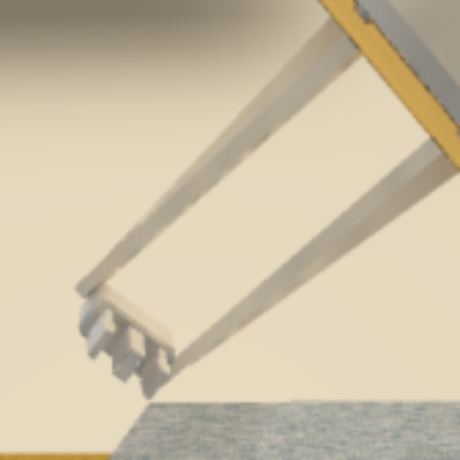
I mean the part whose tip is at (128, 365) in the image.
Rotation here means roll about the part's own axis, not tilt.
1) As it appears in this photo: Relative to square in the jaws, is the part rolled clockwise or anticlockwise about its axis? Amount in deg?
anticlockwise, 12°
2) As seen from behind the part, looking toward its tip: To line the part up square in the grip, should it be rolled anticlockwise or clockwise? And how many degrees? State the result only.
anticlockwise, 12°
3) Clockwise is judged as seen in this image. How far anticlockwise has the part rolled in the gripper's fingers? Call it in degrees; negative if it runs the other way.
12
